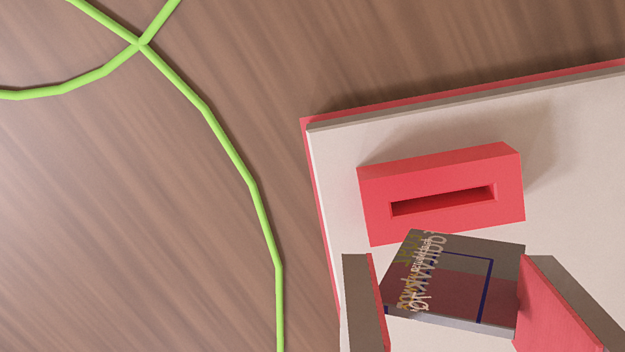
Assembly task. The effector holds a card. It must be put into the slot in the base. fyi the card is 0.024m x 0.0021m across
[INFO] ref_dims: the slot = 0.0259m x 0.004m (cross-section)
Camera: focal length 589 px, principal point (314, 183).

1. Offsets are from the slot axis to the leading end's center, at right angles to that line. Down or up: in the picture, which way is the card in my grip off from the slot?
down
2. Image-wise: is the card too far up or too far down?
Too far down
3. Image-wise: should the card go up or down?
Up
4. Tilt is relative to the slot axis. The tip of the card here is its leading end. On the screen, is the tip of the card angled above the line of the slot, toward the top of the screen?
Yes
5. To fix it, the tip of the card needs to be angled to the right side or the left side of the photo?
It needs to be angled to the left side.
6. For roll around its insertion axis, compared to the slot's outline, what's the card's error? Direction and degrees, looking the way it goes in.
Clockwise 11°
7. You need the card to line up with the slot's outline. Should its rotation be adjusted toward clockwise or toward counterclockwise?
It should be adjusted toward counterclockwise.
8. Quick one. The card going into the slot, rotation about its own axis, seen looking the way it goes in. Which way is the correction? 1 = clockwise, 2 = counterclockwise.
2
